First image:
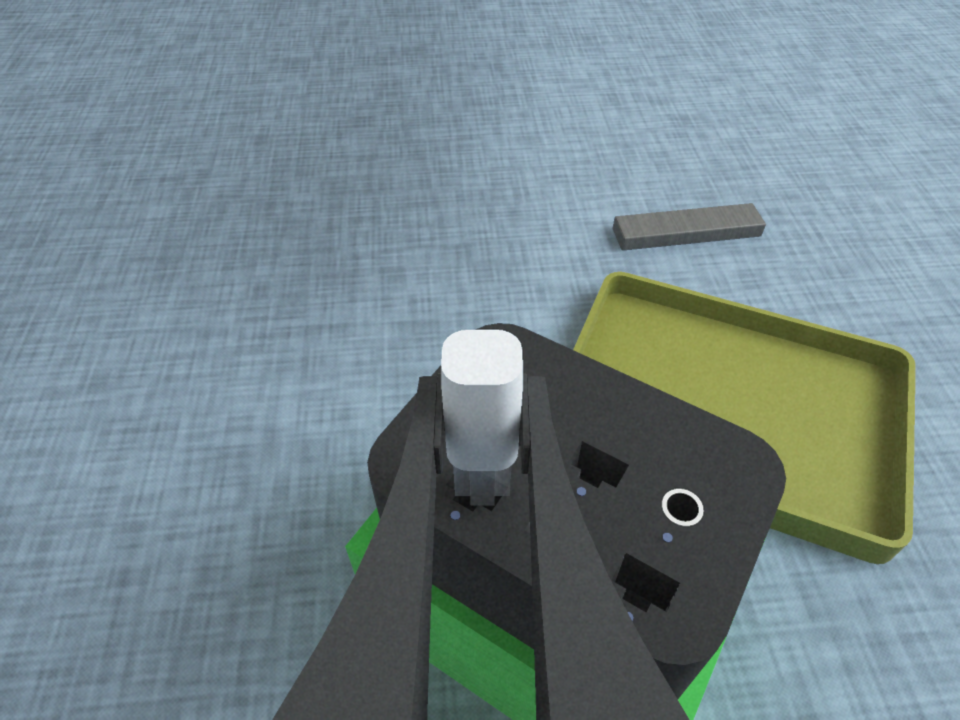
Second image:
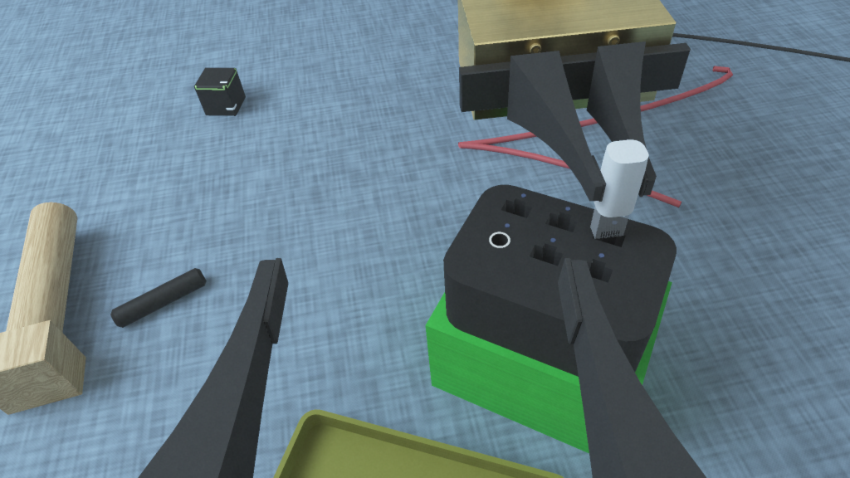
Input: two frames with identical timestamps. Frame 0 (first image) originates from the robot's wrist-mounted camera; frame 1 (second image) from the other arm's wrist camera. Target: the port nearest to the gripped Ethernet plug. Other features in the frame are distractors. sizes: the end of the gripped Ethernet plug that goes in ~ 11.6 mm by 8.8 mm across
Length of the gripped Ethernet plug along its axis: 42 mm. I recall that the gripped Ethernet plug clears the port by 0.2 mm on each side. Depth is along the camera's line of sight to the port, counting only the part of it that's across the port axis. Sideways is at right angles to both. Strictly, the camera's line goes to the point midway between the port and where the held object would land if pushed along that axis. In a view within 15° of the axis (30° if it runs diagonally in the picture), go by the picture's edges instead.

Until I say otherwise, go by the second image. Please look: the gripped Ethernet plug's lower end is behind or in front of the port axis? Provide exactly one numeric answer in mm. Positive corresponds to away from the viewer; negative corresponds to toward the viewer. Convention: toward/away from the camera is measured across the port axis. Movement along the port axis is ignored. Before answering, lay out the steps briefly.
The second image: lower end at [606, 231], port at [609, 236]
The first image: lower end at [482, 483], port at [476, 486]
Let g be the gap along the axis, d the offset away from the second image's camera, and s the offset to the right in the second image
s ≈ -1.4 mm
In the second image it looks 1.9 mm out along the axis: 0.68 g + 0.73 d = 1.9
In the first image it looks 0.6 mm out along the axis: 0.49 g - 0.76 d + 0.42 s = 0.6
Solving: g = 2.6 mm, d = 0.1 mm
=> 0.1
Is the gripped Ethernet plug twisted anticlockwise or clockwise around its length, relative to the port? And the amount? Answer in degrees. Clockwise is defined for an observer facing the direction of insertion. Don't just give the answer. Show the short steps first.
Across its lower end, its midline runs from [592, 233] to [620, 230]
Matched to the port, that would run from [592, 227] to [620, 235]
So it's rolled about 32° anticlockwise
=> 32° anticlockwise
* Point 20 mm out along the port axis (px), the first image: [476, 435]
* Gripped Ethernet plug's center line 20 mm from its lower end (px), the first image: [482, 431]
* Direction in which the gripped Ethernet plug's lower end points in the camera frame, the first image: [0.00, 0.65, 0.76]
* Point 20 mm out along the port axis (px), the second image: [618, 202]
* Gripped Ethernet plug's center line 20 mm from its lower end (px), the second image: [615, 196]
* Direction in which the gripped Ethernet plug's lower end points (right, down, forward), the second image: [0.06, 0.66, 0.75]
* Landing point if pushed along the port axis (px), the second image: [605, 235]
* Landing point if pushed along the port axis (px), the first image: [482, 489]
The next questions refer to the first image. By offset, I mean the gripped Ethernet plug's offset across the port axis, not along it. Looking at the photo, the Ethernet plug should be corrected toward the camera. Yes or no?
No
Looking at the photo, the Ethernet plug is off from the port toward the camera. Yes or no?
Yes
